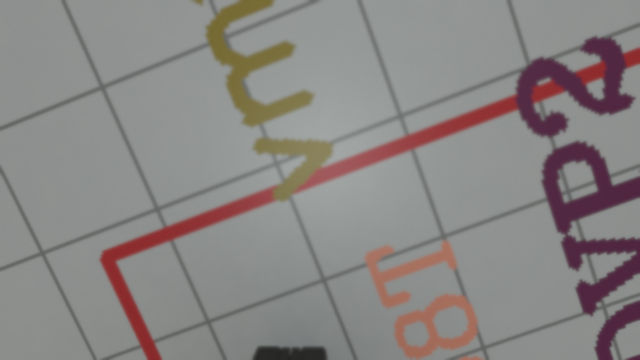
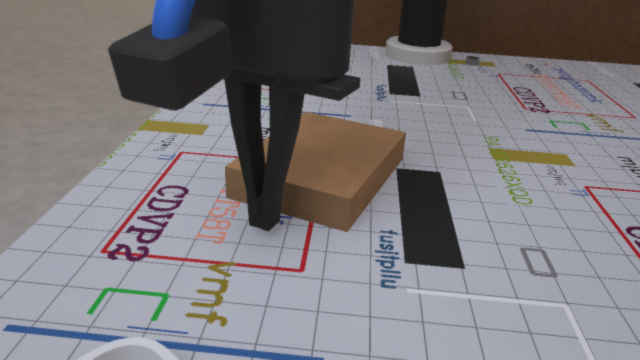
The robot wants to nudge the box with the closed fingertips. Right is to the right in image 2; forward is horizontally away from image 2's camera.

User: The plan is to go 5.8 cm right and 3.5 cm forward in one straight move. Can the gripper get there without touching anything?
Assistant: No
